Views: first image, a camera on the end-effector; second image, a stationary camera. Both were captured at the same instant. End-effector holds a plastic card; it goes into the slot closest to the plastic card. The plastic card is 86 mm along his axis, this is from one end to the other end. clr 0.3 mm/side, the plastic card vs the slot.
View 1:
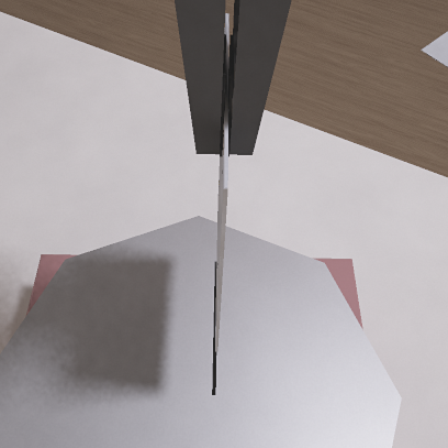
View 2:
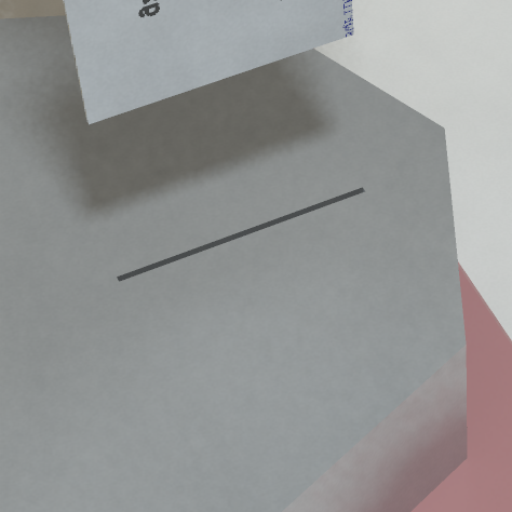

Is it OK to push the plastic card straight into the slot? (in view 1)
Yes. It's lined up and straight, so guide it straight in.
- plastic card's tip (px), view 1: (217, 271)
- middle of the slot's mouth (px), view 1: (215, 323)
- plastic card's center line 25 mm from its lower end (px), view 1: (219, 232)
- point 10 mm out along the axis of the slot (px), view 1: (215, 312)
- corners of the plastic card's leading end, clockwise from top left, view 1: (217, 208), (220, 208), (218, 347), (215, 347)
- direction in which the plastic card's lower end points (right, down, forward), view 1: [-0.06, 0.64, 0.76]
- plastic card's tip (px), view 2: (223, 77)
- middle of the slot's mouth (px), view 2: (243, 233)
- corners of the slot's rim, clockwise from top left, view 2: (120, 275), (358, 188), (361, 193), (123, 280)
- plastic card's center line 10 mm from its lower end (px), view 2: (218, 38)
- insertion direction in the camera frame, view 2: [-0.01, 0.65, 0.76]
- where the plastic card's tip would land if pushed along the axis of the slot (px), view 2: (243, 233)
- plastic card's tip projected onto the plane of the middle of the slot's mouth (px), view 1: (215, 323)
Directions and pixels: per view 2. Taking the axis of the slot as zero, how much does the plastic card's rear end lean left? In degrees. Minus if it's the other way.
0
